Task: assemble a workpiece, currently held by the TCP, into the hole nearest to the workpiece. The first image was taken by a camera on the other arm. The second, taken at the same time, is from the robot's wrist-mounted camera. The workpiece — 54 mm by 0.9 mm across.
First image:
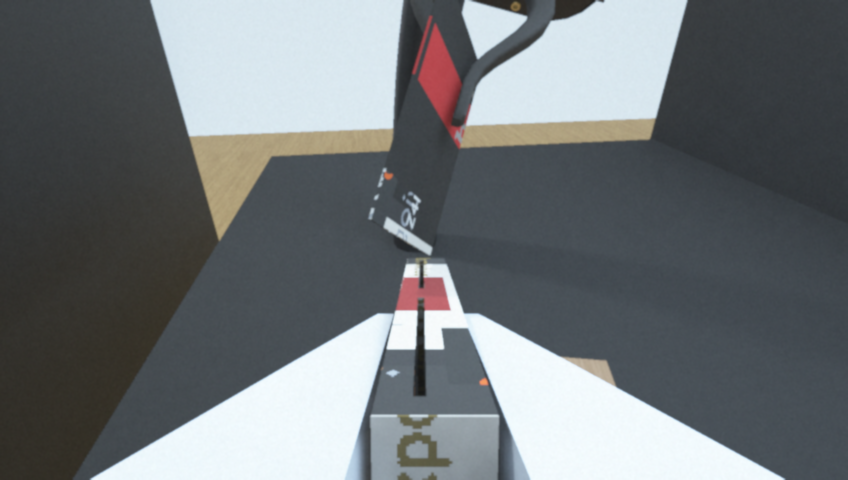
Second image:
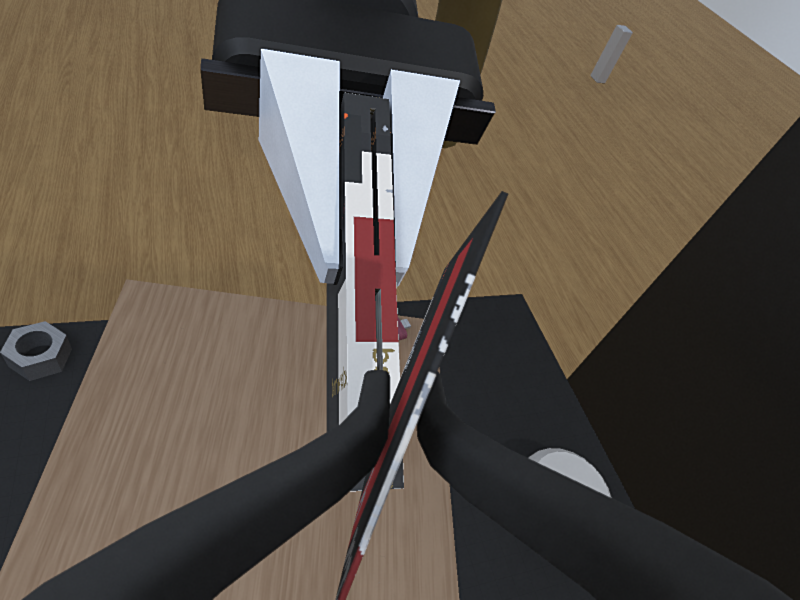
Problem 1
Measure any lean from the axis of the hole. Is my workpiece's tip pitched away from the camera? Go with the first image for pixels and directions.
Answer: No.
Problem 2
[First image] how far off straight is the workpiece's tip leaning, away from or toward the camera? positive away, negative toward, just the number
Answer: -14°
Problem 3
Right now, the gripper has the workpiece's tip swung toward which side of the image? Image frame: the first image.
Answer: Left
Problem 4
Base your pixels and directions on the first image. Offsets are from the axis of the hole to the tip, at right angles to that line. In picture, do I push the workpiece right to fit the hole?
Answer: Yes
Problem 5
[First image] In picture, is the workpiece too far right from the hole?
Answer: No
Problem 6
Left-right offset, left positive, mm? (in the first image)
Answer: 6.1 mm
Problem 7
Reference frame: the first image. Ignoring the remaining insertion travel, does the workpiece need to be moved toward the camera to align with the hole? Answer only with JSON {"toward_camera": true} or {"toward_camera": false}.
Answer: {"toward_camera": false}
